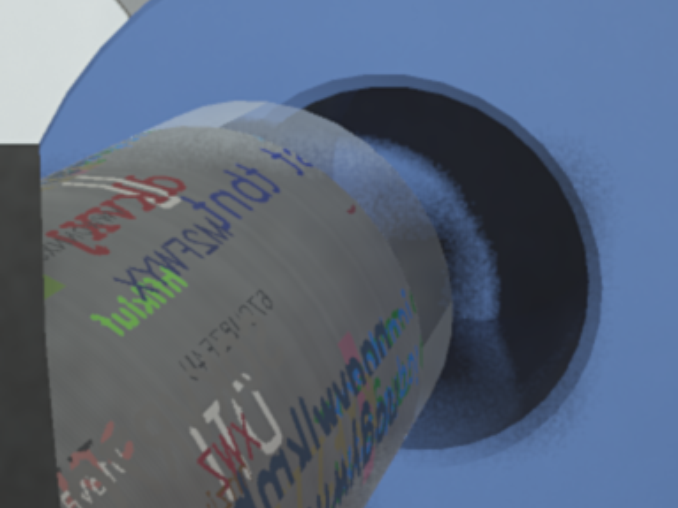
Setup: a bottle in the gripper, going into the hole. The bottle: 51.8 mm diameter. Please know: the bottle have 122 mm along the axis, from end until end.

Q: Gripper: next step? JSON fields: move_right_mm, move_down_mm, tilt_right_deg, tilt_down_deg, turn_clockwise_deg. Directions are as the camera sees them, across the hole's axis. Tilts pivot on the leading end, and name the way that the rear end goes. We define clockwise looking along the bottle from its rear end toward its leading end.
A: {"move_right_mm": 14.5, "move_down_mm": 0.0, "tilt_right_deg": 0, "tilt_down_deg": 0, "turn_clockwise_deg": 0}
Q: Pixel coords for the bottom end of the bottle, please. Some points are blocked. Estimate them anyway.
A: [267, 288]
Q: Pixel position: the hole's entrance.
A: [392, 284]
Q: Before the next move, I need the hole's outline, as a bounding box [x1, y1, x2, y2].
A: [217, 89, 587, 455]
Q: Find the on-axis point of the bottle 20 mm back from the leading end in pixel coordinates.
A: [201, 348]
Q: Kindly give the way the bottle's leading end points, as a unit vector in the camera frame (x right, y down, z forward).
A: [0.53, -0.32, 0.78]
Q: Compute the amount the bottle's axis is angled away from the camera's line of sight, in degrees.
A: 32 degrees
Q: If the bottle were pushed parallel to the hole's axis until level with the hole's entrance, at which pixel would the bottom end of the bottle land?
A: [295, 262]
